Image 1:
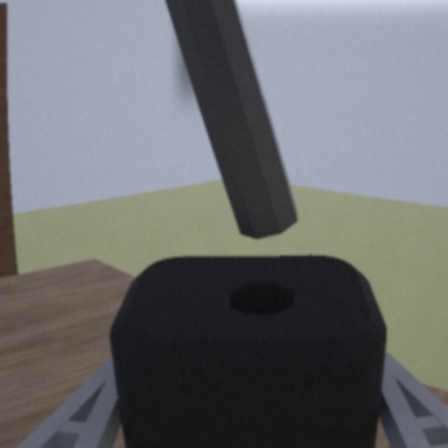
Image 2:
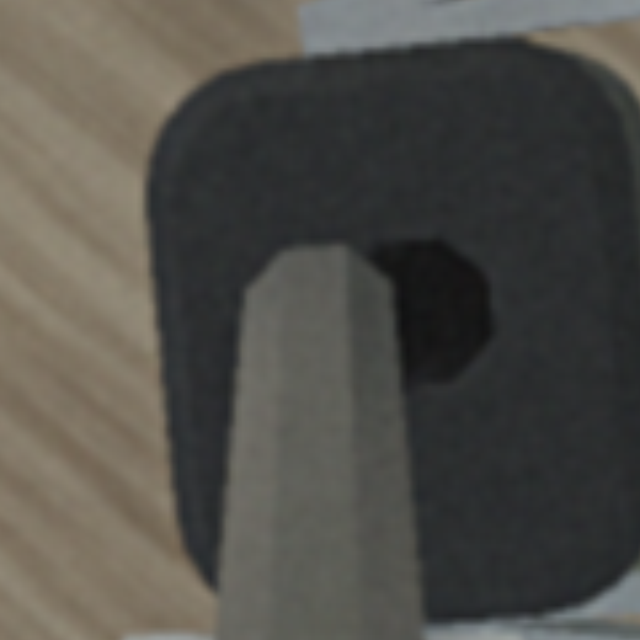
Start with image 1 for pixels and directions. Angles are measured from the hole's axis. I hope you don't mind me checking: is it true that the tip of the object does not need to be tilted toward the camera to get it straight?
No
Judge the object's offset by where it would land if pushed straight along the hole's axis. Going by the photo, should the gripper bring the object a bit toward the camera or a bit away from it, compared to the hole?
A bit toward the camera, 4.2 mm.
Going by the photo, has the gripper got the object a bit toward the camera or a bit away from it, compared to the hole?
A bit away from the camera, 4.2 mm.
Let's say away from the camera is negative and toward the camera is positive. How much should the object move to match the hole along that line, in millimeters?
+4.2 mm
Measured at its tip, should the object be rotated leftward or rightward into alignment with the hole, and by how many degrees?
Leftward, 15°
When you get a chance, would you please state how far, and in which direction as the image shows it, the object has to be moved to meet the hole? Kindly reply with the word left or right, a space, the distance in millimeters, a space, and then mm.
left 1.1 mm
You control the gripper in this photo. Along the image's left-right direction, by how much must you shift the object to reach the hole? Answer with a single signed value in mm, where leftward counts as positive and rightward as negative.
+1.1 mm
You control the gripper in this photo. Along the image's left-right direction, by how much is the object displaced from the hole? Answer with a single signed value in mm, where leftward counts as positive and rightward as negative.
-1.1 mm
